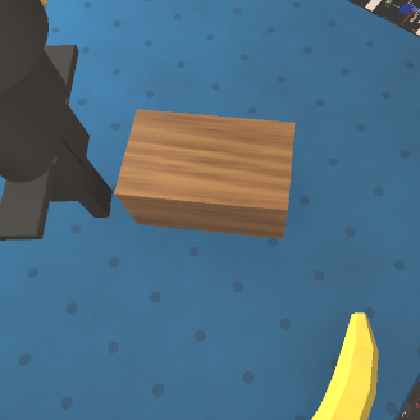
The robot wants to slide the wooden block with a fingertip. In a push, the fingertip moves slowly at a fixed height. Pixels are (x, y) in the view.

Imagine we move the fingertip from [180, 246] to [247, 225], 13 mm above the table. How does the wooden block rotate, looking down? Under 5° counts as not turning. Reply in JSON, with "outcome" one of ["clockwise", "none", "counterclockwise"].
{"outcome": "counterclockwise"}
